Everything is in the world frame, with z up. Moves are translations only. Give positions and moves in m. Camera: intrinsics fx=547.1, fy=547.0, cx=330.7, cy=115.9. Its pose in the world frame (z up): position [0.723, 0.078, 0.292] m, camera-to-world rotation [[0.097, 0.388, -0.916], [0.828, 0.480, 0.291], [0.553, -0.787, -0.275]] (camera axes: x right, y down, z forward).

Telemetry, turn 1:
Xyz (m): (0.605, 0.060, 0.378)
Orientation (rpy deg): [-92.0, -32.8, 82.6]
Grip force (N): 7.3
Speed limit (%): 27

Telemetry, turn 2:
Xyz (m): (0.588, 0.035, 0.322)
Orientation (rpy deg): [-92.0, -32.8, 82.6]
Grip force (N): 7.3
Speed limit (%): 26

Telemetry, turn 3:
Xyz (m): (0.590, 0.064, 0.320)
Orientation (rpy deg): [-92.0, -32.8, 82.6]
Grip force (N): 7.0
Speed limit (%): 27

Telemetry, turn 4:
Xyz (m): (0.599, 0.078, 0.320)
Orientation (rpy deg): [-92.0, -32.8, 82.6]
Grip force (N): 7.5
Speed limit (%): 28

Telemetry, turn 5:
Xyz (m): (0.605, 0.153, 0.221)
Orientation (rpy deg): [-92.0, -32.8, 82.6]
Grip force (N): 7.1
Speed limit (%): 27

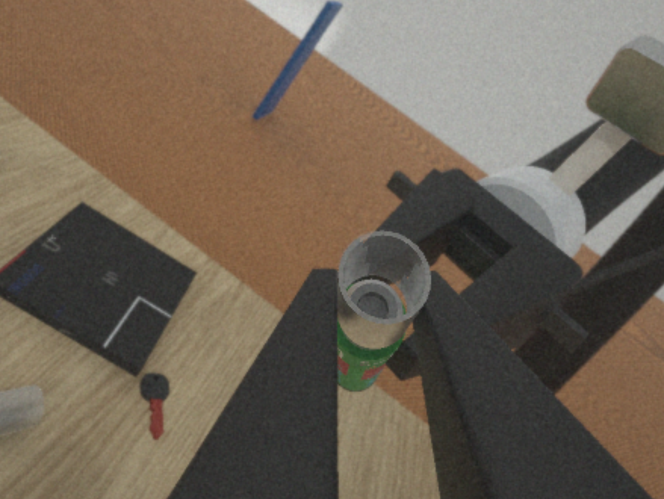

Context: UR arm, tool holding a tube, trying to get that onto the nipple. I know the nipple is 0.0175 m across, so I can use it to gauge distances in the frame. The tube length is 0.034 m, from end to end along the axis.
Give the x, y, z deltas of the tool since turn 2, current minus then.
(0.017, 0.118, -0.101)
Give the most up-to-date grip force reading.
7.1 N
